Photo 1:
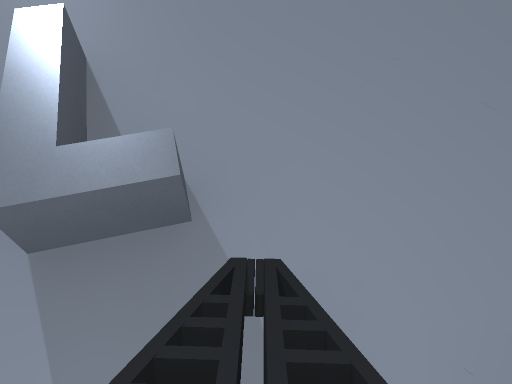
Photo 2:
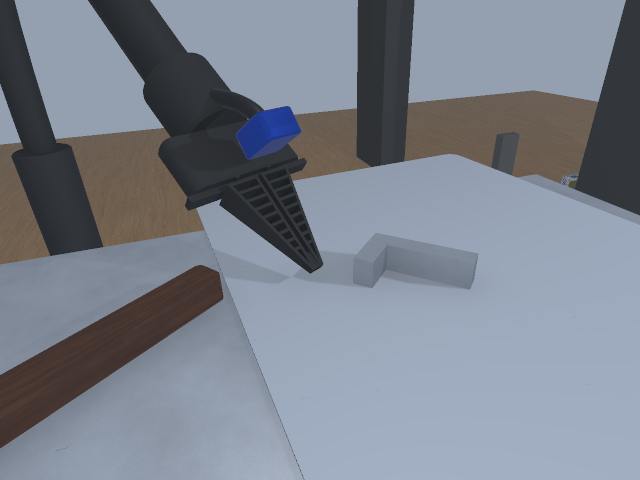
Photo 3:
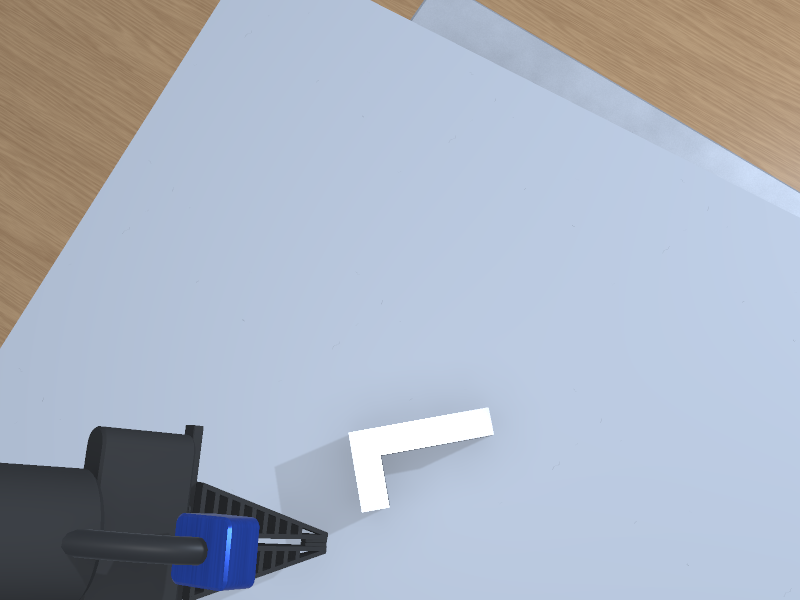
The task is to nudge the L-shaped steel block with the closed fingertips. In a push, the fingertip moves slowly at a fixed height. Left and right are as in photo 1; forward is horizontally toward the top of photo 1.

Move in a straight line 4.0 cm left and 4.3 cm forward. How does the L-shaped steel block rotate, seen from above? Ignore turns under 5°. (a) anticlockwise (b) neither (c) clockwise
a
